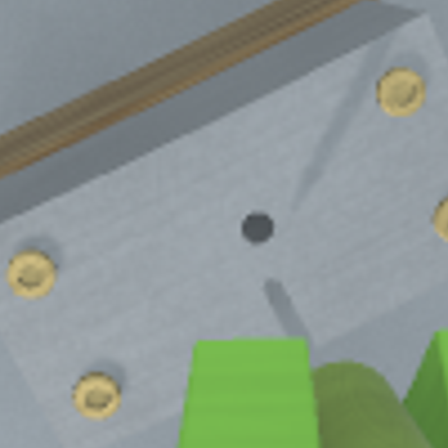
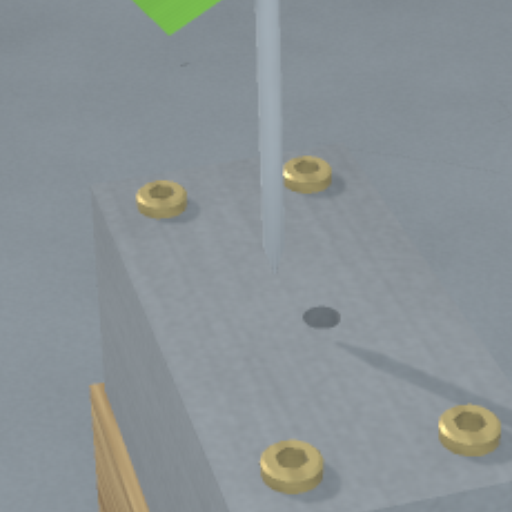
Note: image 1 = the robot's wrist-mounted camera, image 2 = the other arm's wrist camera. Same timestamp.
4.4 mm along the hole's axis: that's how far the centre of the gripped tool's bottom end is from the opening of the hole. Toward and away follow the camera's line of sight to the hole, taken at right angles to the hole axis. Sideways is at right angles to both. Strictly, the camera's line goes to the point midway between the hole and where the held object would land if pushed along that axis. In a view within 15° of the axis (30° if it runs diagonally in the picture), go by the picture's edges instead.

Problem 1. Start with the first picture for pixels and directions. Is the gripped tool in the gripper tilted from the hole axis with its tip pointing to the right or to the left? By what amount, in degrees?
0.1° left

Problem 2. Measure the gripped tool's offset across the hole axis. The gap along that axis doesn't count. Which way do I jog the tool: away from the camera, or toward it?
toward

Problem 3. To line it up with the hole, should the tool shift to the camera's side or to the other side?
the camera's side

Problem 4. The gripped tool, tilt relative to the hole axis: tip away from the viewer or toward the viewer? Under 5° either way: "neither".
neither
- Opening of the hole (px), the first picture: (258, 227)
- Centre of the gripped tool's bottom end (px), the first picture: (268, 279)
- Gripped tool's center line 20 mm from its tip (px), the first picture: (310, 359)
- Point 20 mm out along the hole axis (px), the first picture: (294, 291)
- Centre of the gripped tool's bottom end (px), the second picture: (274, 272)
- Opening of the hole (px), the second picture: (321, 317)
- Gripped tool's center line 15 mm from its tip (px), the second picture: (270, 112)
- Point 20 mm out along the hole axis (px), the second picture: (322, 105)
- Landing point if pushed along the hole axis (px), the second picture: (275, 316)
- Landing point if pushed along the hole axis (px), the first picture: (261, 266)

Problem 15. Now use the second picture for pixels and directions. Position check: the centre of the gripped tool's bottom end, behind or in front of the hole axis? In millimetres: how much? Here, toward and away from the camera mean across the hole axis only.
0.1 mm behind
